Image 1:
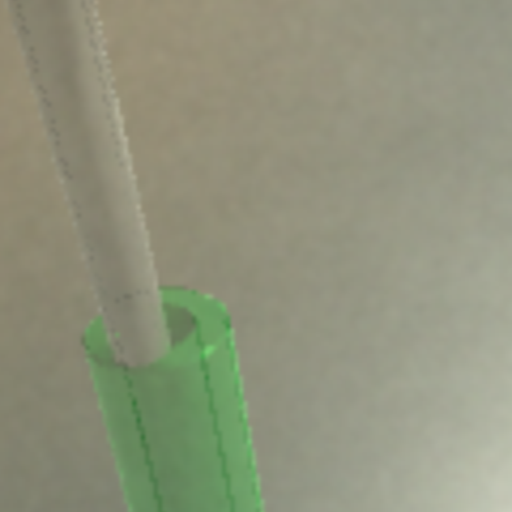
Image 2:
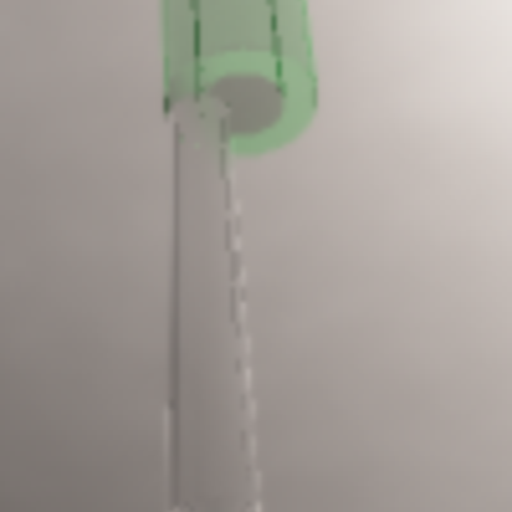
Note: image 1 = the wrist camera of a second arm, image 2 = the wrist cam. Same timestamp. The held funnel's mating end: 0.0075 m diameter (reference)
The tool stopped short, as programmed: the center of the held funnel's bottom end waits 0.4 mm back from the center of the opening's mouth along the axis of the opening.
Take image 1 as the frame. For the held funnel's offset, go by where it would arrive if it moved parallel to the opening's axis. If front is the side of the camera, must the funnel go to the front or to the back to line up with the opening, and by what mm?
To the back, 3.8 mm.
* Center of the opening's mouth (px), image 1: (156, 327)
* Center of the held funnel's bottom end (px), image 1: (141, 348)
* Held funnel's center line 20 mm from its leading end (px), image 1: (95, 171)
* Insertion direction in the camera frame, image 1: [0.07, 0.74, 0.67]
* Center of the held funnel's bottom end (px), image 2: (199, 116)
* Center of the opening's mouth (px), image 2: (241, 105)
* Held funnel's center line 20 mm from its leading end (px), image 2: (205, 263)
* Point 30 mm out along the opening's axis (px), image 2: (260, 338)
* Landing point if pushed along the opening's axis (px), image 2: (199, 113)
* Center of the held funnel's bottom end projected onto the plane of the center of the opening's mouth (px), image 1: (142, 351)
